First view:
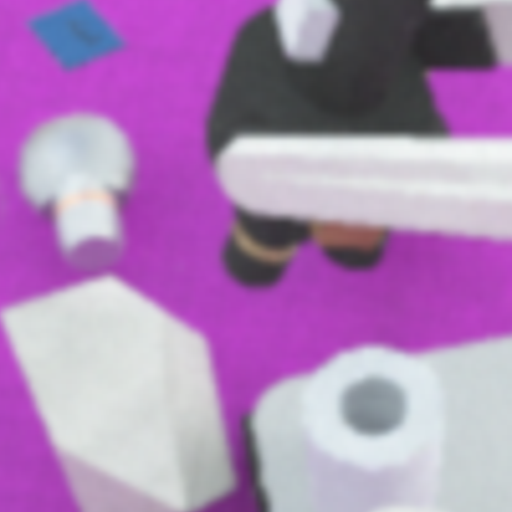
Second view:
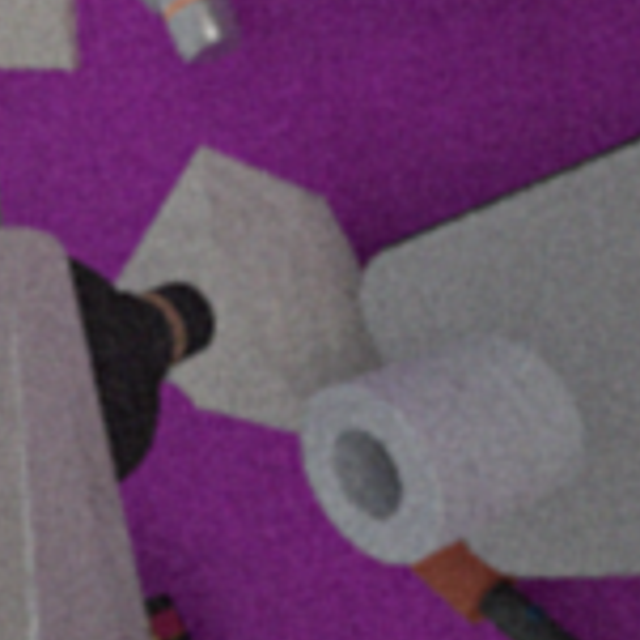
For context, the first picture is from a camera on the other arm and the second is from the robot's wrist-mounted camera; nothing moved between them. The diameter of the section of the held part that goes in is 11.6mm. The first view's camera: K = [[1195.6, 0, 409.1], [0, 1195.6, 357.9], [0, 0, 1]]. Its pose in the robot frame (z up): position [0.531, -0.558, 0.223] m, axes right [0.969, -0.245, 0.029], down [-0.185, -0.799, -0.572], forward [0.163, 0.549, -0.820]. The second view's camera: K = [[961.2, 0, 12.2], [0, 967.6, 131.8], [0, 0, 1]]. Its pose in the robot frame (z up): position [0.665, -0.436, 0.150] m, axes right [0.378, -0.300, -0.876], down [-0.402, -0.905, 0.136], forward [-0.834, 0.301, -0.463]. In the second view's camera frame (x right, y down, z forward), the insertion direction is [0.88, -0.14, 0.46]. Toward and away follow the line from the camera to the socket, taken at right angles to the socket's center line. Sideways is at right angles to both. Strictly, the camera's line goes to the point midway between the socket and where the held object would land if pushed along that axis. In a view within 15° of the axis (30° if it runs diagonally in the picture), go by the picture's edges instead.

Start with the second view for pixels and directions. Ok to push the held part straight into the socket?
Not yet. Tilt the held part's tail end 6 degrees up in the image and 19 degrees away from the camera, pivoting on its tip. Move the held part 27.9 mm down in the image and 14.2 mm toward the camera. Then slide it straight in.
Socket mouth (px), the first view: (373, 404)
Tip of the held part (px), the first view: (252, 263)
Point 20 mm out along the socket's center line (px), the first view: (374, 334)
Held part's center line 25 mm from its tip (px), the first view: (294, 170)
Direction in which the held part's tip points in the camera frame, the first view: [-0.36, 0.52, 0.78]
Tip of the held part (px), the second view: (184, 317)
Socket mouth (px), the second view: (364, 473)
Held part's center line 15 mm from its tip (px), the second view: (126, 342)
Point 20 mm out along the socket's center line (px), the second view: (251, 521)
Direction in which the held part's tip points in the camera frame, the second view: [0.67, -0.09, 0.73]
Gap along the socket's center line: 8.4 mm
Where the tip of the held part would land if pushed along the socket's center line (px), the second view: (227, 305)
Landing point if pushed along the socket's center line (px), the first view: (256, 293)
